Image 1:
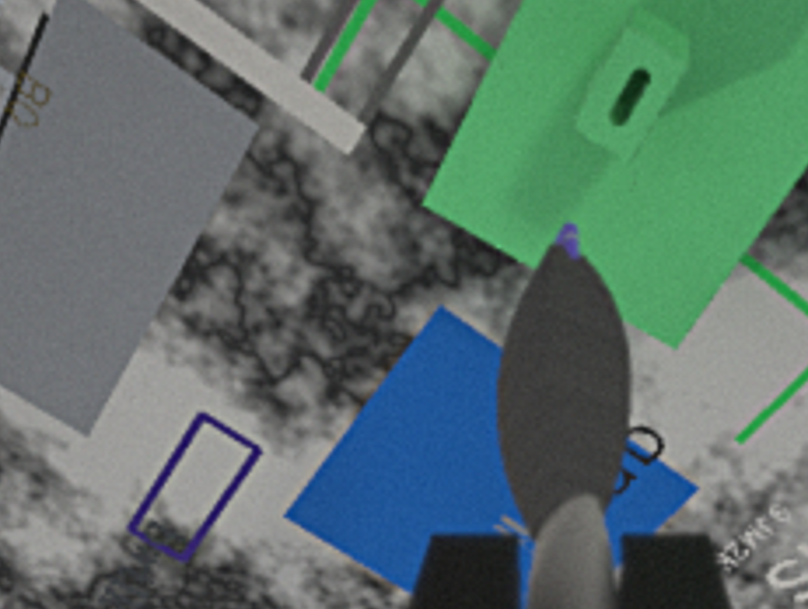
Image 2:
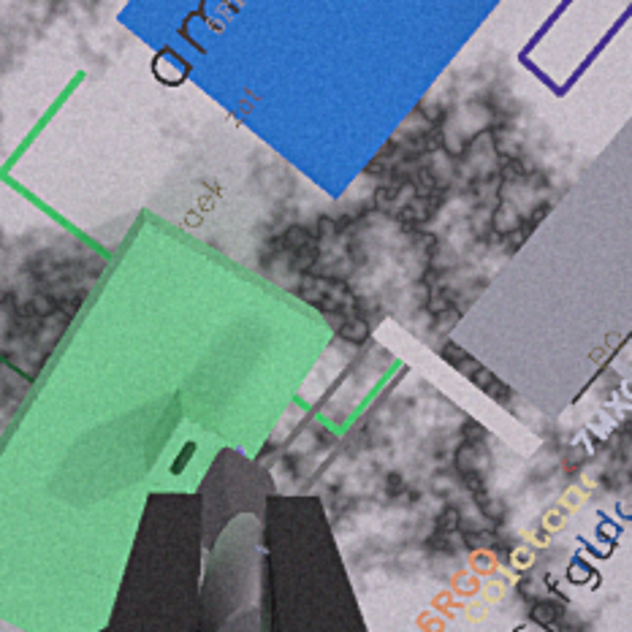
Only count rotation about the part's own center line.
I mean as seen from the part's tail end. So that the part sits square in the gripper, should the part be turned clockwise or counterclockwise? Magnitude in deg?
counterclockwise, 28°
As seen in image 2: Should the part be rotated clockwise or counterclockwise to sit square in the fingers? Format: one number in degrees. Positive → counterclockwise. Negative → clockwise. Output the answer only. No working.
28
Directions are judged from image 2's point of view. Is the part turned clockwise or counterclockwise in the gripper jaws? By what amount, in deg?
clockwise, 28°
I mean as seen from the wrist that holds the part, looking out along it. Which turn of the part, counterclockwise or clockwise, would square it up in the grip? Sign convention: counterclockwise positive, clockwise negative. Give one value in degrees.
28
